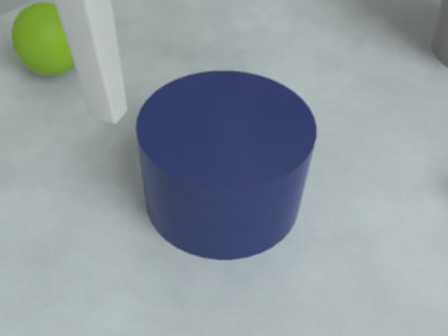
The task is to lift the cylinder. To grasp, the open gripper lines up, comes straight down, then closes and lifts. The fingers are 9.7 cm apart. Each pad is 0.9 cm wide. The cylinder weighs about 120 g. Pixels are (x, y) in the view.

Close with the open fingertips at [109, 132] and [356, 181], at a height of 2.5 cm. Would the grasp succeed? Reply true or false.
true
